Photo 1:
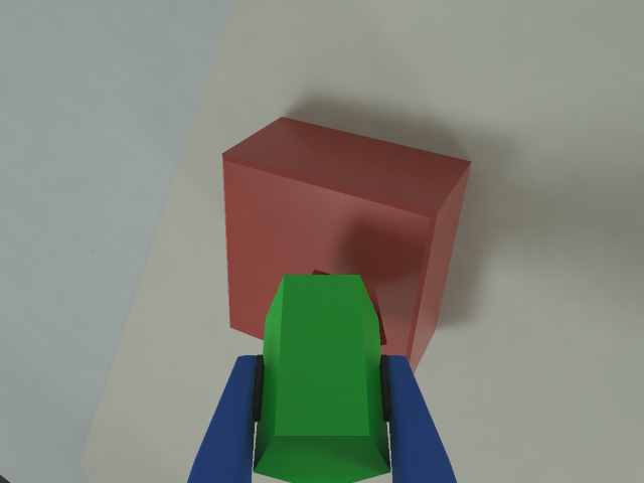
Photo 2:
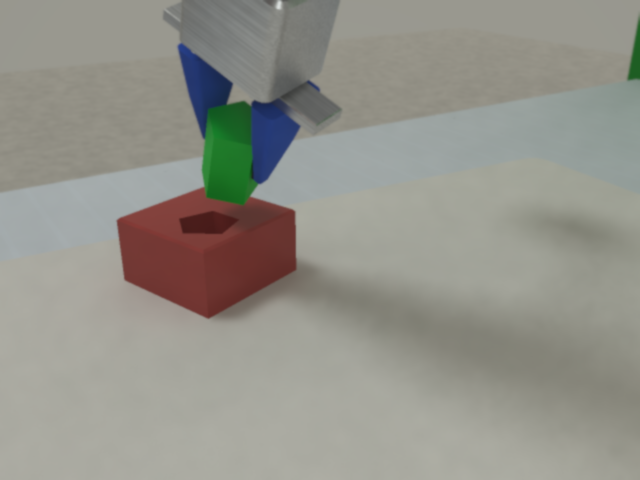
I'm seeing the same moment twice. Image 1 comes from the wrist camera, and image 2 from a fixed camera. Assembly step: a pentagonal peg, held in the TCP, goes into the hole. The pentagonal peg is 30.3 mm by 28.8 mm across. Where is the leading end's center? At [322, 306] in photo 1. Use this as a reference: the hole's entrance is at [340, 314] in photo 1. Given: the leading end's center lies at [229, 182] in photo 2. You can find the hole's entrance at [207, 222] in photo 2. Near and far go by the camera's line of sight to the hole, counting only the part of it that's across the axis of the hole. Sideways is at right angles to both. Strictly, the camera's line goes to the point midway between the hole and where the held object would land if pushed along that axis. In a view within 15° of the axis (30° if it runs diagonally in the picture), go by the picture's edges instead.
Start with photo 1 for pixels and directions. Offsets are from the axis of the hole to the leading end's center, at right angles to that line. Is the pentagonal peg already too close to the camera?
Yes

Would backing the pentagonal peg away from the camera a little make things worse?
No

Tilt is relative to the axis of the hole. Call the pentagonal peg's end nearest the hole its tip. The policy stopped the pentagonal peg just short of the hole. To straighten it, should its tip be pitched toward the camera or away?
Its tip should be pitched away from the camera.
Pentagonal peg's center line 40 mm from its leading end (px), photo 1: [322, 455]
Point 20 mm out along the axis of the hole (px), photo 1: [310, 355]
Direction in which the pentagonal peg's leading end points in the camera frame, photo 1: [0.00, -0.72, 0.69]
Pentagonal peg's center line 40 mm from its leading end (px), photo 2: [238, 125]
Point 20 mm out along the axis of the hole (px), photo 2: [204, 185]
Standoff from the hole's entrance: 17.1 mm
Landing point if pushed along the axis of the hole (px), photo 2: [231, 214]
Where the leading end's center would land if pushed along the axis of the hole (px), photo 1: [348, 273]
